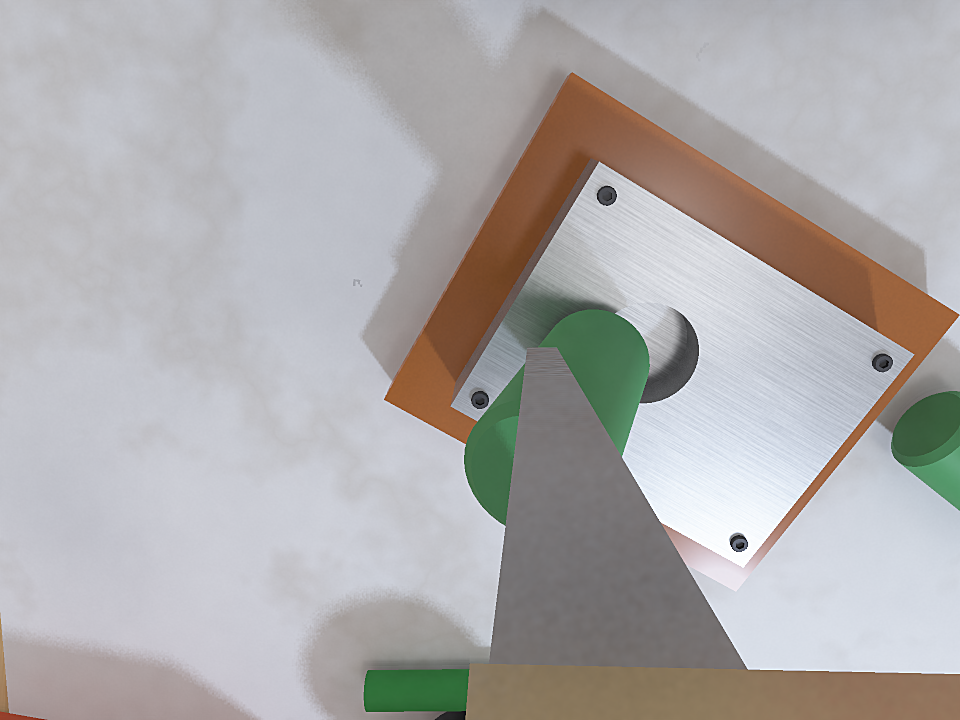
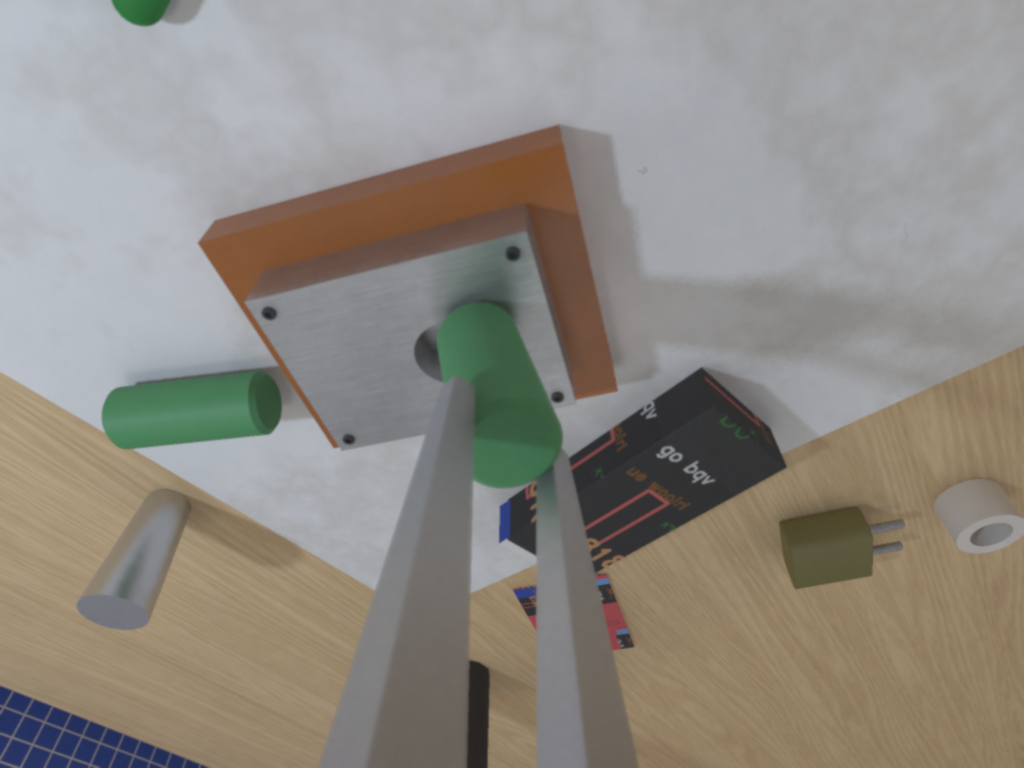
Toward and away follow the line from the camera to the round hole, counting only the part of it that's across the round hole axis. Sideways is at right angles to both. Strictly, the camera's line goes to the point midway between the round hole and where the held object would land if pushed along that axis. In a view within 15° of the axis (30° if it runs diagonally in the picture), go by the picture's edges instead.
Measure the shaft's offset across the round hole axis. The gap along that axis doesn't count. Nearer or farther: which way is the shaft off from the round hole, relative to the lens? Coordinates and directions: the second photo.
Nearer
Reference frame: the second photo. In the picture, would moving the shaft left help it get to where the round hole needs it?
Yes
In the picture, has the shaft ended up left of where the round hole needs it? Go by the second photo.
No
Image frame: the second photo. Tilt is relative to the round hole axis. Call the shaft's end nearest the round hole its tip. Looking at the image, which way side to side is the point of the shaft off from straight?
Left
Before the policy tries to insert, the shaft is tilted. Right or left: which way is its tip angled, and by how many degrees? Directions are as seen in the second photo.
Left, 8 degrees
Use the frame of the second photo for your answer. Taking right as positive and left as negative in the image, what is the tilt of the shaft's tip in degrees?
-8°
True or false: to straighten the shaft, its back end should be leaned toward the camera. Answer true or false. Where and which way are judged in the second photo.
false
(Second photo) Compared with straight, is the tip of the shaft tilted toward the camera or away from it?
The tip is tilted 13° away from the camera.
